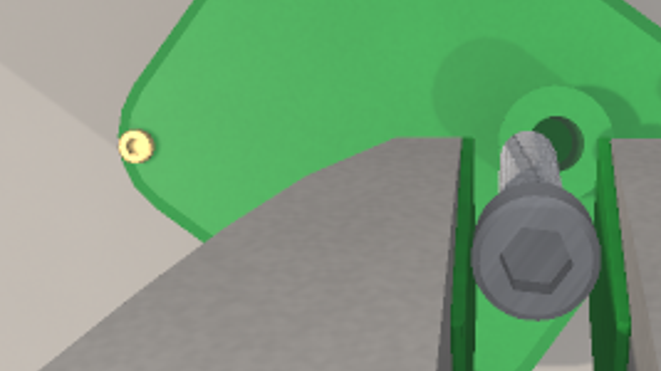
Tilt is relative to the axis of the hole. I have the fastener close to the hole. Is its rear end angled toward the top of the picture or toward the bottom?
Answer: Bottom
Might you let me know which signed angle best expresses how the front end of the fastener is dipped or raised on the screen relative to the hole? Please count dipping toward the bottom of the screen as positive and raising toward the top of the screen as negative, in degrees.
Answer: -9°
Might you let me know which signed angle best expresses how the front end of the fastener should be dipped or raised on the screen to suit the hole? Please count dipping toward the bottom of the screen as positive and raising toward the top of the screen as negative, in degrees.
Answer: +9°
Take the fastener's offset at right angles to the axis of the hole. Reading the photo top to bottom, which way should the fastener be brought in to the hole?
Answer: Toward the top
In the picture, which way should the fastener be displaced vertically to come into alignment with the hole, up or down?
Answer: Up
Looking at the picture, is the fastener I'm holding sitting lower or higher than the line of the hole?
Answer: lower
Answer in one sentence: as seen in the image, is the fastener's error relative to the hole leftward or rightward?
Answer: Its error is leftward.
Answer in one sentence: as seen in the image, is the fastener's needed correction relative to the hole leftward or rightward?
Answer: Its needed correction is rightward.
